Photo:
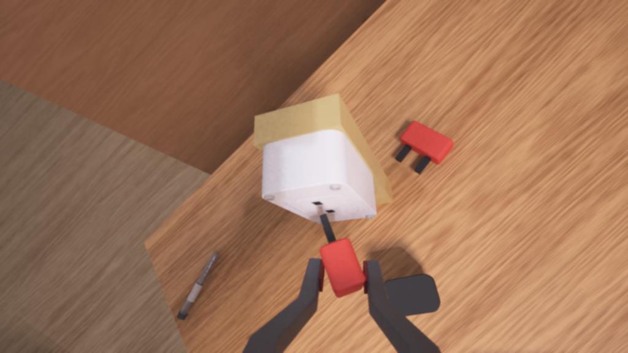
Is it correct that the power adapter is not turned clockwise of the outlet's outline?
No
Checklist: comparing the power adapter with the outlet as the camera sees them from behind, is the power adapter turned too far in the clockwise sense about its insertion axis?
Yes
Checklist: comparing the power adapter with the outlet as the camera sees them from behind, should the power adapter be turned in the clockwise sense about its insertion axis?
No
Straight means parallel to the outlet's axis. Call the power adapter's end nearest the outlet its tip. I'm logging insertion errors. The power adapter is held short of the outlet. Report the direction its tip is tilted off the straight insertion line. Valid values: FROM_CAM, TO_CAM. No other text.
FROM_CAM
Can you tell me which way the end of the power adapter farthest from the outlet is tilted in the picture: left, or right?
Right
